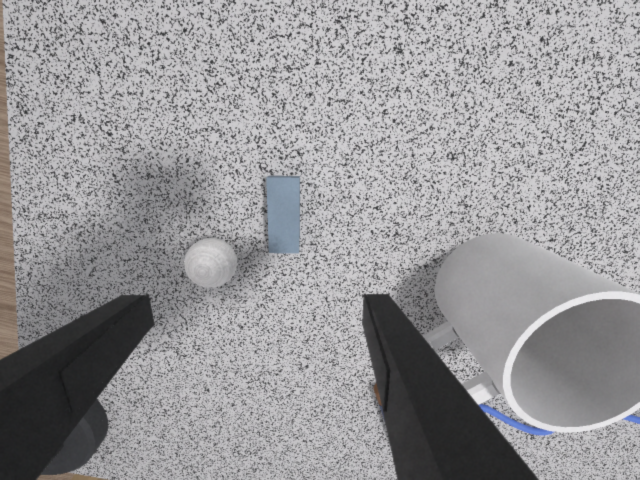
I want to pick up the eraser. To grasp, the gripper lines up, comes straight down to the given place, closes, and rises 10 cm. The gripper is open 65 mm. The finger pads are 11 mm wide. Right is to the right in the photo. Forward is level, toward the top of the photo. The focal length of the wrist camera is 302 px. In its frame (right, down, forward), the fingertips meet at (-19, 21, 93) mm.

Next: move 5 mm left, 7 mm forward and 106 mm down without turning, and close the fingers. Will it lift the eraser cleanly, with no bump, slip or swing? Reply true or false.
false
